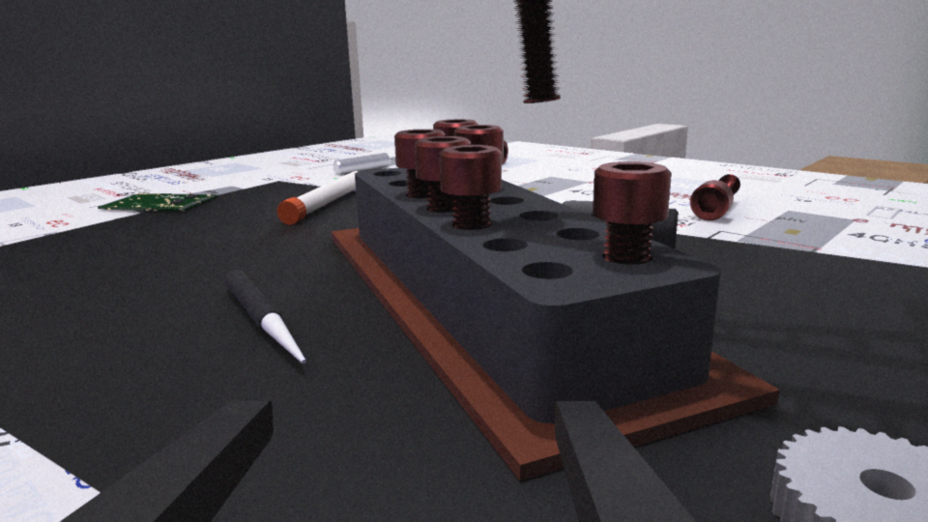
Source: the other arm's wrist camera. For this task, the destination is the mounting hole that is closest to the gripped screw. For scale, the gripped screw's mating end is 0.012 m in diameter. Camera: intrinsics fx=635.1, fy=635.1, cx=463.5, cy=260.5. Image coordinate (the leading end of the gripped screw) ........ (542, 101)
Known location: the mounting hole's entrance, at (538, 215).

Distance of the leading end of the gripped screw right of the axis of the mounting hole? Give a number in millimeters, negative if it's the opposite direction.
0.5

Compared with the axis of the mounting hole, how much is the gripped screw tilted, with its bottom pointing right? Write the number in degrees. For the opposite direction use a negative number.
6

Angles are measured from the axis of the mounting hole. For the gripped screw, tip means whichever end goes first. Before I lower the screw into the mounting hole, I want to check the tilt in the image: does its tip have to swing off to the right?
No
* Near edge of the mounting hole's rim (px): (538, 220)
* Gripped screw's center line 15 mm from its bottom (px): (537, 49)
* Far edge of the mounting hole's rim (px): (538, 210)
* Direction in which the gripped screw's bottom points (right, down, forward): [0.13, 0.95, 0.29]
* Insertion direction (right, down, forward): [0.02, 0.95, 0.32]
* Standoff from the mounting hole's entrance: 35.9 mm
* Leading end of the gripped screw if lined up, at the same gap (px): (540, 101)
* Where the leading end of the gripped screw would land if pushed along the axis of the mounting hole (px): (540, 215)
